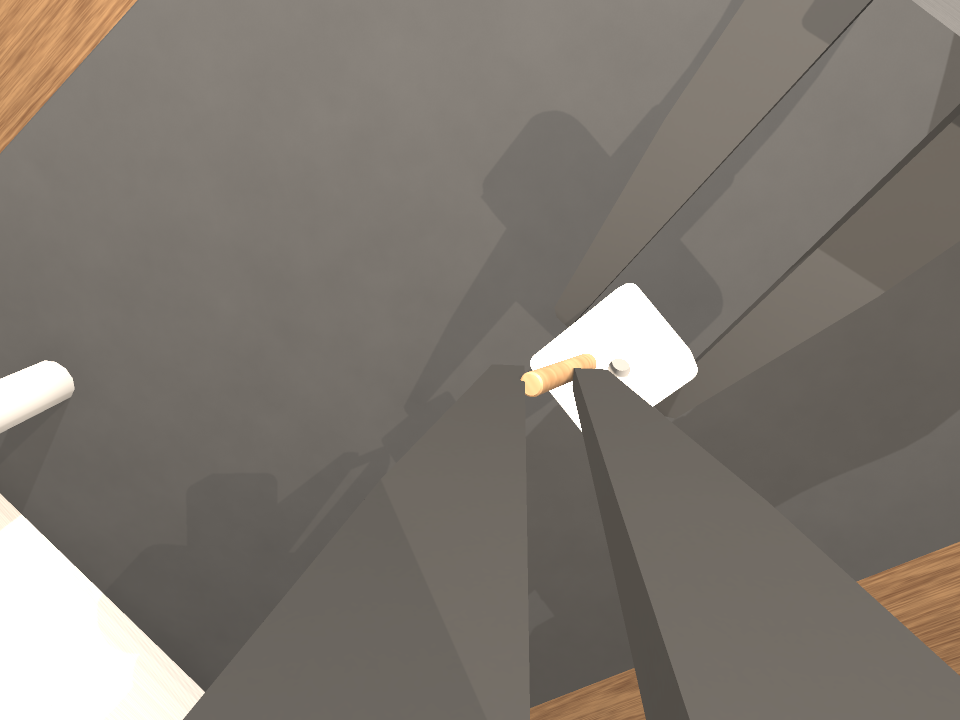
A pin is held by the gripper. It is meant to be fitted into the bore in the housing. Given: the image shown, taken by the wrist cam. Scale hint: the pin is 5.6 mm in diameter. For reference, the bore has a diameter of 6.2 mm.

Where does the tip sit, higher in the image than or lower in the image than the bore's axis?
Higher
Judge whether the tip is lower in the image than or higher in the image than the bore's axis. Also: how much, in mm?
Higher, 2.9 mm
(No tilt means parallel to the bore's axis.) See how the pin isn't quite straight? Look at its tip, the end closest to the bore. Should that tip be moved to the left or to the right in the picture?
Left
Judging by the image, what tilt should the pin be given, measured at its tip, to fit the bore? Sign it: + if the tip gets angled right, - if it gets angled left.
-14°
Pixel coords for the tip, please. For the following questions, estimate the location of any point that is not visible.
(587, 363)
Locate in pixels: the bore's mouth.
(619, 369)
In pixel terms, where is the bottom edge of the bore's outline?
(618, 379)
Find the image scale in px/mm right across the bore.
3.6
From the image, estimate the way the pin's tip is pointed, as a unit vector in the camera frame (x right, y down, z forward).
[0.51, -0.12, 0.85]
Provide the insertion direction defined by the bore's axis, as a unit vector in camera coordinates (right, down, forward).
[0.29, -0.15, 0.94]
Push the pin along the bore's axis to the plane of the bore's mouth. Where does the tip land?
(591, 358)
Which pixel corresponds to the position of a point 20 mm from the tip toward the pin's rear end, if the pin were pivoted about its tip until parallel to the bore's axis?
(577, 376)
